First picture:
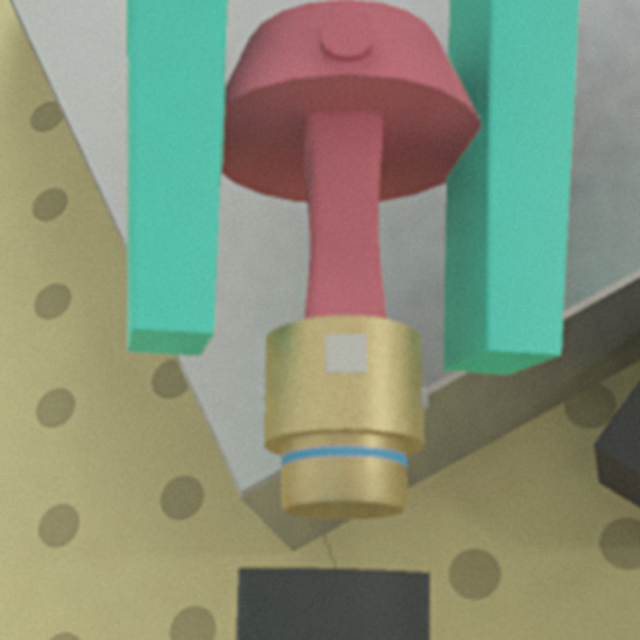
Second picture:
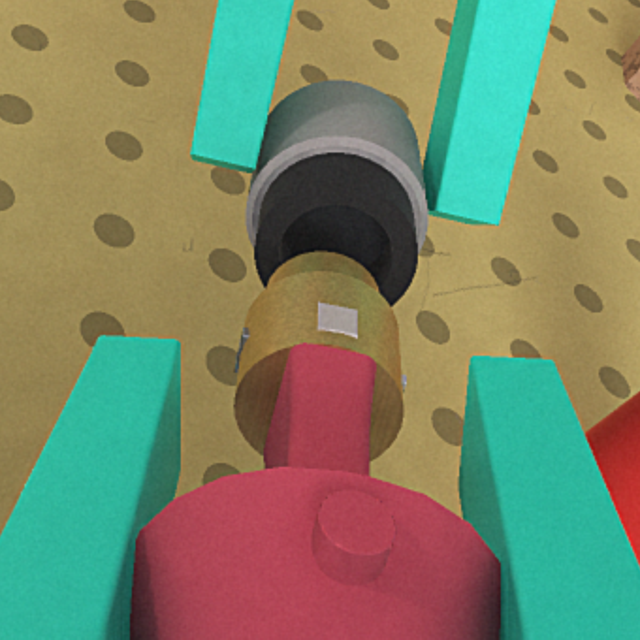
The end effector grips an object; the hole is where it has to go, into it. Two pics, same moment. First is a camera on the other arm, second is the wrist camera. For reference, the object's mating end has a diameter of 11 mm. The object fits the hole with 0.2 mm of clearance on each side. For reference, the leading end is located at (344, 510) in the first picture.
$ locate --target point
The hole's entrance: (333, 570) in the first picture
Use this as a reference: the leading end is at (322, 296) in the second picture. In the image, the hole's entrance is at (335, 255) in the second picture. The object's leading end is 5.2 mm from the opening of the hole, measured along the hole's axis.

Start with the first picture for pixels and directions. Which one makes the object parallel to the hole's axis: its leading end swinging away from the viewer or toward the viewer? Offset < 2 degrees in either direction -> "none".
away
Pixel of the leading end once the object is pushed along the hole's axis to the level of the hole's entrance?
(343, 571)
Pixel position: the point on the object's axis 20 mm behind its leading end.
(342, 294)
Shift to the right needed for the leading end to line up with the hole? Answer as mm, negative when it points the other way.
-1
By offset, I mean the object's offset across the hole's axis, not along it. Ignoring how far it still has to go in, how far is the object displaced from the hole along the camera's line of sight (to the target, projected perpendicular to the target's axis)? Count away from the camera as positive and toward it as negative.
+2 mm
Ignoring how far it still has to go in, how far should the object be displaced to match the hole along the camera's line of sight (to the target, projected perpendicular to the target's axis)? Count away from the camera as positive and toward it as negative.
-2 mm
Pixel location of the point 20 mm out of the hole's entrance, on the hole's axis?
(337, 340)
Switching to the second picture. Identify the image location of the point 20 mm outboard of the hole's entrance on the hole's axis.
(333, 378)
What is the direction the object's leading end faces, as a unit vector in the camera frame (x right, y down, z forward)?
[0.05, -0.44, 0.90]
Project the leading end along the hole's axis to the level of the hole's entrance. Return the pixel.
(323, 268)
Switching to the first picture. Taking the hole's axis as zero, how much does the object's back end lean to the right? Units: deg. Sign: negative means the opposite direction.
-1
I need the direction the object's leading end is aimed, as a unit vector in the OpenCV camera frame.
[-0.01, 0.96, -0.26]
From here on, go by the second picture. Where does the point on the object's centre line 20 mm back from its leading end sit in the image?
(317, 450)
